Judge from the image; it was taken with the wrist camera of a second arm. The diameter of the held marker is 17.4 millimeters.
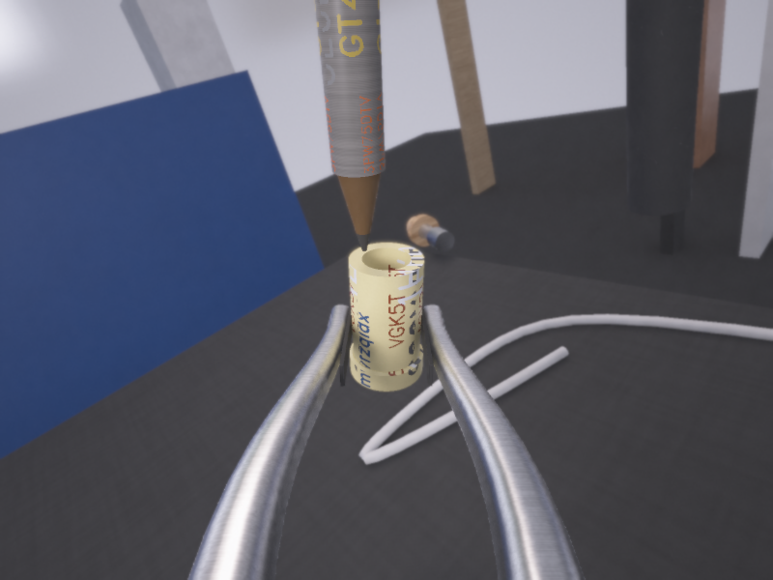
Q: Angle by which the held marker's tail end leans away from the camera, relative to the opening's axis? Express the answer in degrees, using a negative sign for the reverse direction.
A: -1
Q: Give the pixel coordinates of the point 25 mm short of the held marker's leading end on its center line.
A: (359,182)
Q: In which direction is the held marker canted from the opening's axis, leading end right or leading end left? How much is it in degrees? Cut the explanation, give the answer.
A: 2 degrees right
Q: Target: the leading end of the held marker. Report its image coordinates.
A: (364,250)
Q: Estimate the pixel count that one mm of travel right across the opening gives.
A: 2.8
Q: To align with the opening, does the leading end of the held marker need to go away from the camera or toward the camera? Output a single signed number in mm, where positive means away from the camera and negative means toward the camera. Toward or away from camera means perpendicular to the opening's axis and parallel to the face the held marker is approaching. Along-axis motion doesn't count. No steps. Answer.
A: -2.6
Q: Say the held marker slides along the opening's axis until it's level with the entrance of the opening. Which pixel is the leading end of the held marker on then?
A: (364,255)
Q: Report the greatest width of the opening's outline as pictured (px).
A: 49
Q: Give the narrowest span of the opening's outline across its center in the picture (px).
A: 22
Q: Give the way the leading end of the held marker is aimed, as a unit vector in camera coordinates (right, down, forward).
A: [0.03, 0.85, 0.53]
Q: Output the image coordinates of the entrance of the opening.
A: (386,258)
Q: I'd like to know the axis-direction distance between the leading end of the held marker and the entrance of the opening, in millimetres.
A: 2.0
